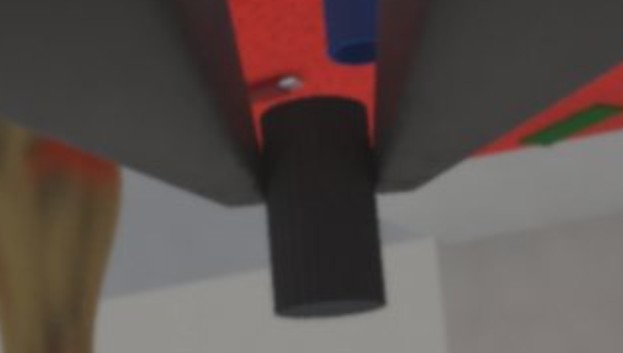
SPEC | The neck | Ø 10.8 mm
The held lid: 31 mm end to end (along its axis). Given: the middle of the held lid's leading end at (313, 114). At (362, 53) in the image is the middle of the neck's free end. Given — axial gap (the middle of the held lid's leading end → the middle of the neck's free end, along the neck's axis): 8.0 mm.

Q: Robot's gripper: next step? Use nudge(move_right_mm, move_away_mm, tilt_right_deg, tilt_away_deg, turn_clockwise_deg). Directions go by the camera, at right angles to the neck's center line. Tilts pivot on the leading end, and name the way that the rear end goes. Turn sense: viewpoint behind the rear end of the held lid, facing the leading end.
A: nudge(8.3, -2.7, 0, 0, 0)
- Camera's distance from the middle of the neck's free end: 16.4 cm
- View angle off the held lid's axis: 71.1 degrees
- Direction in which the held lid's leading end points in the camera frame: [-0.08, -0.98, 0.17]
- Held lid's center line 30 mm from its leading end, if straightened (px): (330, 305)
